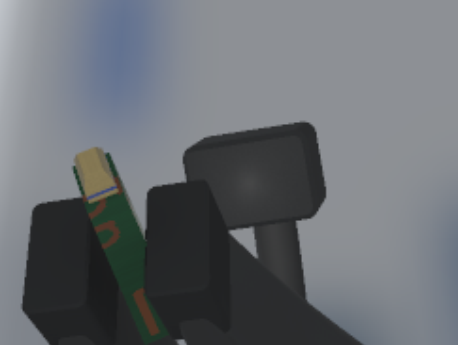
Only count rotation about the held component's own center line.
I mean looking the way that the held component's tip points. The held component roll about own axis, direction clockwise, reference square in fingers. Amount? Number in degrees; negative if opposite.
19
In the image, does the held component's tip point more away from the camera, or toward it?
toward
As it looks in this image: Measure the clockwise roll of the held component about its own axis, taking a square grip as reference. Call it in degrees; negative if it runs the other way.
-19
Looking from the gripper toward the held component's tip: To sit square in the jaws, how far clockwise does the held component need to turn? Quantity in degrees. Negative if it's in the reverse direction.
-19
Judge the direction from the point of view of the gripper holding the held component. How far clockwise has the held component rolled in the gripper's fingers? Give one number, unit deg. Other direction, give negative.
19
